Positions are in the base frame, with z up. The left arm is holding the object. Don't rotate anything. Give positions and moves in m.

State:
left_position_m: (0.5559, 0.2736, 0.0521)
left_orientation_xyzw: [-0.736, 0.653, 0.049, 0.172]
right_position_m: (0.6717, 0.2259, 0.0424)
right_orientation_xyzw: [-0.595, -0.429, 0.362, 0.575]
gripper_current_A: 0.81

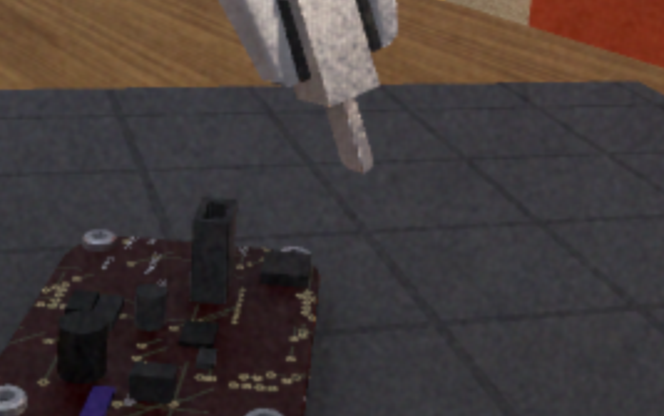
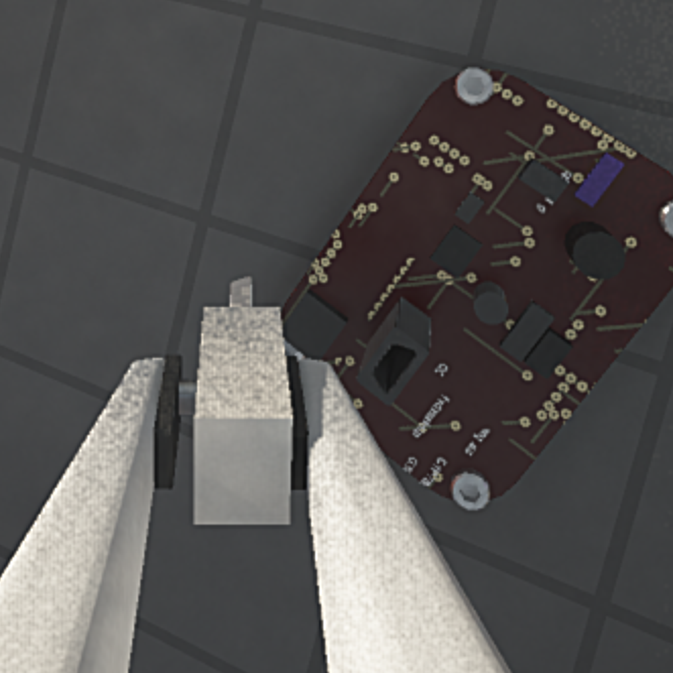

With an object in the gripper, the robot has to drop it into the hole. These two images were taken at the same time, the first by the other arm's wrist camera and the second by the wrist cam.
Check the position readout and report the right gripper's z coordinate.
0.0424 m
